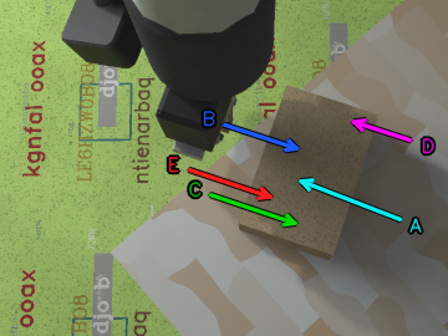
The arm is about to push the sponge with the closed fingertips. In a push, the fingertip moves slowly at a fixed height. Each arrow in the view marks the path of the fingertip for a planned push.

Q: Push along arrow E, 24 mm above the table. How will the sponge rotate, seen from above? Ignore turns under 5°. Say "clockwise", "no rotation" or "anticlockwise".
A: anticlockwise
